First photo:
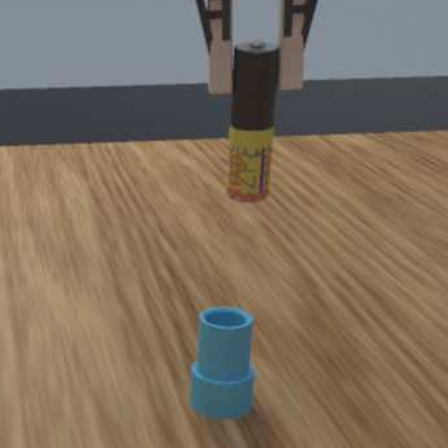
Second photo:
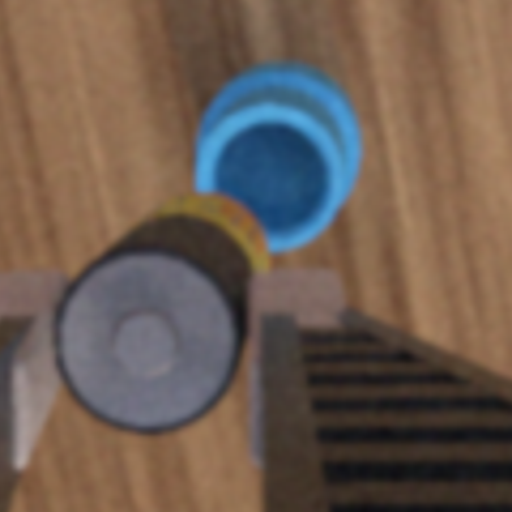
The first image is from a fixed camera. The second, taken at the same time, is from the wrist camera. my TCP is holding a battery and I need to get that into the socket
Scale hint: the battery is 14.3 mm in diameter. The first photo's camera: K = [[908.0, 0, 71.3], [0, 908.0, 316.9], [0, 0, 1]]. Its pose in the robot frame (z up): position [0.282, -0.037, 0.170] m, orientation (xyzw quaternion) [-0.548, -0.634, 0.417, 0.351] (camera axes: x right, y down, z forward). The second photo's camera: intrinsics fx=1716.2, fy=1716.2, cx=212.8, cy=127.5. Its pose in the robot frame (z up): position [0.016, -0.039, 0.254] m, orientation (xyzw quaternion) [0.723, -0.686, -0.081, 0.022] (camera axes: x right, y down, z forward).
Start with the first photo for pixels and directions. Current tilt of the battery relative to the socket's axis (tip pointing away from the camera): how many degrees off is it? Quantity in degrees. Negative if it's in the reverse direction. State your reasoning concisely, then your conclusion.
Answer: If it were straight, the battery would be seen about 74° from end-on
It's seen about 68° from end-on
Its rear end leans 74 - 68 = 6° towards the camera, so its tip points away from the camera
=> 6

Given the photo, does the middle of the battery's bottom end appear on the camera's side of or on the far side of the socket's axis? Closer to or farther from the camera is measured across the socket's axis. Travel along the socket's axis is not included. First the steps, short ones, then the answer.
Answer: Tip at (247, 195), socket at (226, 317)
Gap along the axis ≈ 45.5 mm
Pushed straight in, it lands at (238, 317)
Its miss has a component of 1.1 px away from the camera
Scale that way ≈ 1.11 px/mm
Offset = 1.1 / 1.11 = 1.0 mm
=> far side

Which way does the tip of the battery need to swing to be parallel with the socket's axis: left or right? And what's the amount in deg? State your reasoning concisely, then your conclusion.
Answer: Tip at (247, 195)
50 mm back along its center line: (257, 46)
If it were straight, that would be at (257, 43)
The difference has a component of 0.5 px left
At about 3.21 px/mm, that's 0.5 / 3.21 = 0.2 mm
Its rear end leans asin(0.2 / 50) = 0° that way
=> 0°

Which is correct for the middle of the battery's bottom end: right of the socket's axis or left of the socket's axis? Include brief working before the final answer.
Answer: Tip at (247, 195), socket at (226, 317)
Gap along the axis ≈ 45.5 mm
Pushed straight in, it lands at (238, 317)
Its miss has a component of 12.8 px right
Scale that way ≈ 2.81 px/mm
Offset = 12.8 / 2.81 = 4.6 mm
=> right
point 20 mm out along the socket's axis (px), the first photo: (229, 265)
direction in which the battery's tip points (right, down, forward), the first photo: [0.03, 0.87, 0.49]
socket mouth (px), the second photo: (269, 178)
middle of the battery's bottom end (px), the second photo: (201, 259)
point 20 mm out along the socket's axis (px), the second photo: (260, 207)
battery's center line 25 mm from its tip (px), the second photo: (178, 293)
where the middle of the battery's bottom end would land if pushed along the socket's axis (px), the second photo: (233, 183)
